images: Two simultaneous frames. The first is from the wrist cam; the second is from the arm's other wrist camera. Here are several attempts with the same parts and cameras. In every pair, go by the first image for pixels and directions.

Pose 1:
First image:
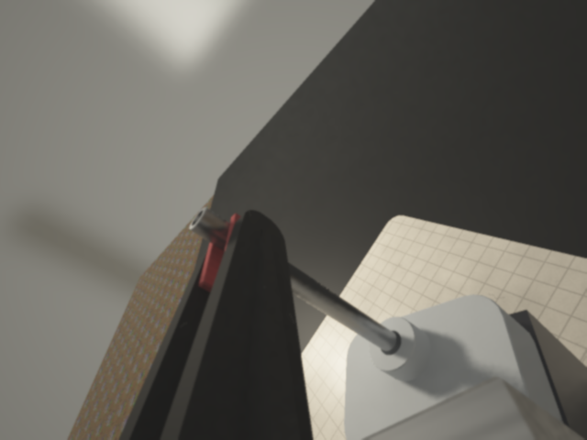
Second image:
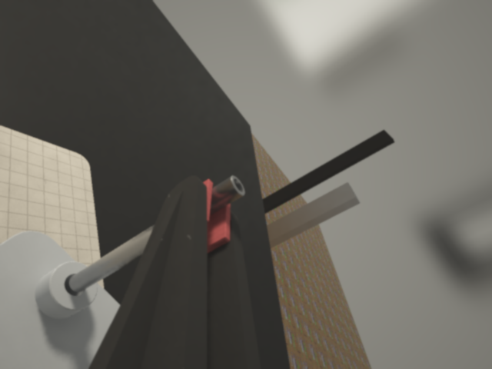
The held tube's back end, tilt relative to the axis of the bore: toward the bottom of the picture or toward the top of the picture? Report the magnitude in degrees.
0 degrees
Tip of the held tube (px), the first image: (387, 340)

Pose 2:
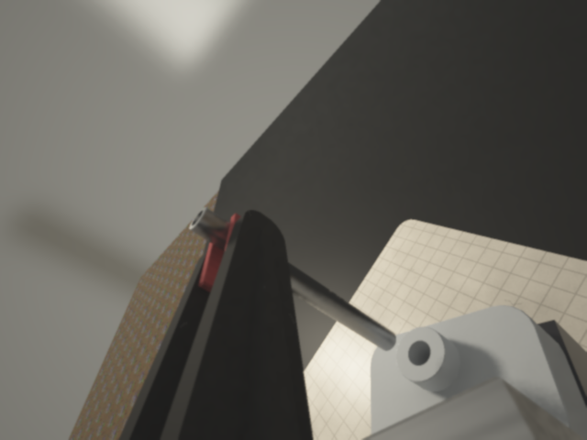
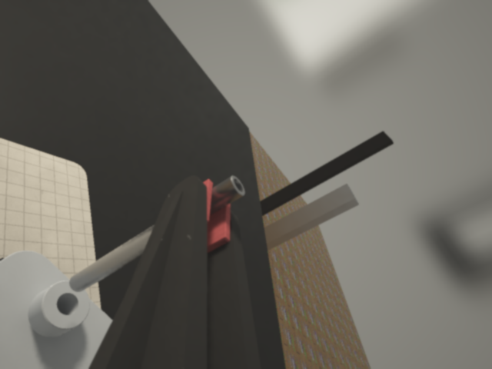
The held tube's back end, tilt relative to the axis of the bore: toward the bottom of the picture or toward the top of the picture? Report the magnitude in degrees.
0 degrees
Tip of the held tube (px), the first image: (387, 340)

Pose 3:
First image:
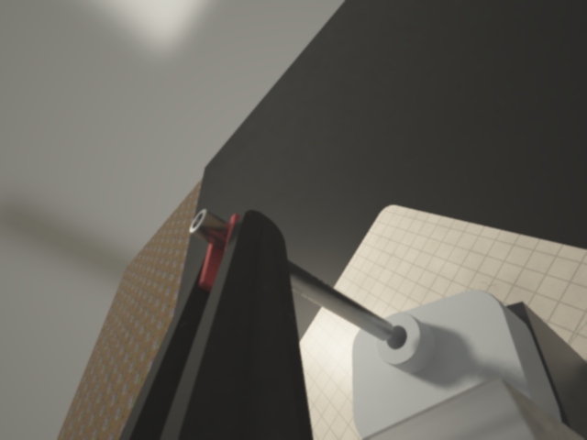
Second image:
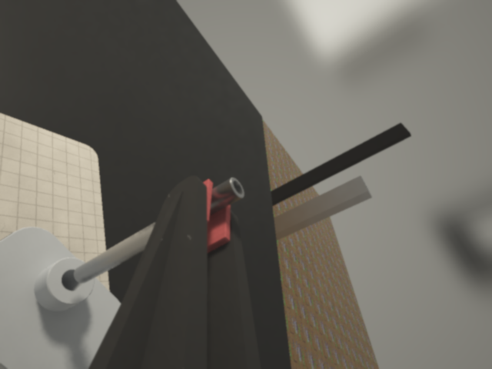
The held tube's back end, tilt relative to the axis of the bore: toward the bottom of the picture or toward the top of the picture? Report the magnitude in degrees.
0 degrees
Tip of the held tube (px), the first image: (385, 331)

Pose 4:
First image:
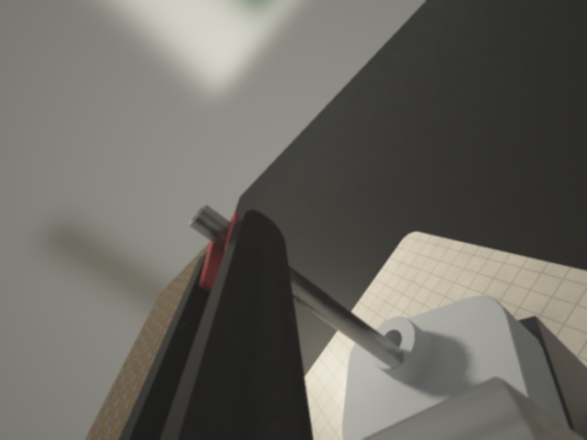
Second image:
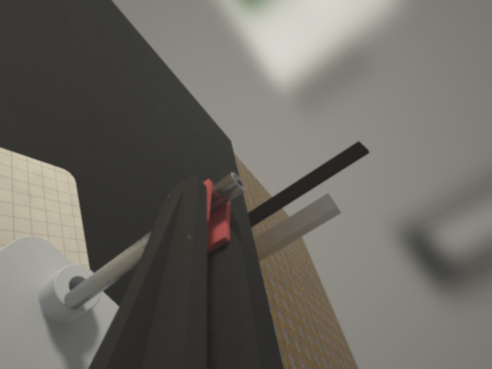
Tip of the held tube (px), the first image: (394, 357)

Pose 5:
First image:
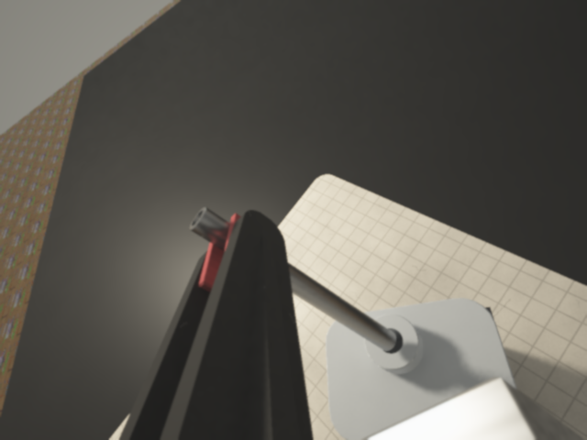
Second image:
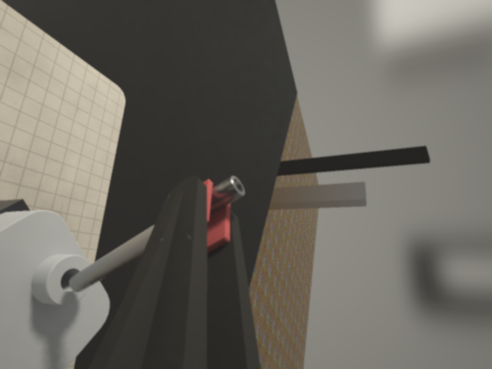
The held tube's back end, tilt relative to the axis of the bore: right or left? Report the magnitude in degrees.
Left, 21 degrees
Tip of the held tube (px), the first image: (387, 340)
